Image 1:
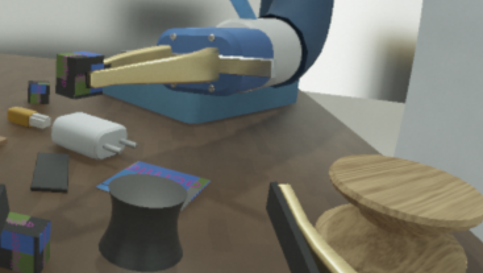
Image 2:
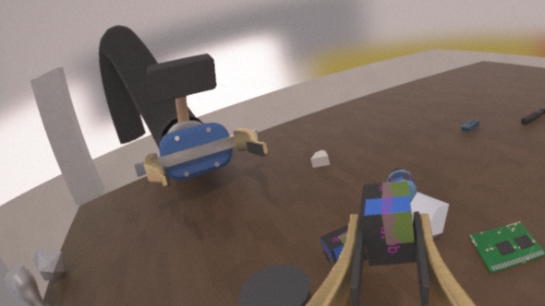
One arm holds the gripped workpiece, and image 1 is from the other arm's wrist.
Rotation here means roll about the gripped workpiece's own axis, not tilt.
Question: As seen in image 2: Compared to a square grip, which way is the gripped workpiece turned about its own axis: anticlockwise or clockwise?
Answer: Anticlockwise

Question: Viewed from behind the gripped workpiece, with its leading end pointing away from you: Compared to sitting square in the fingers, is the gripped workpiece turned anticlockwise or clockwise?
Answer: Anticlockwise

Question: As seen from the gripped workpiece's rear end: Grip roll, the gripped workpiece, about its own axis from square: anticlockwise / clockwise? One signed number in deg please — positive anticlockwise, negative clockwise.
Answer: 6

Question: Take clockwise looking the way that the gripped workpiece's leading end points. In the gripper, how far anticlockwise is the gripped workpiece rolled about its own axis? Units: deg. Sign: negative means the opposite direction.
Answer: 6
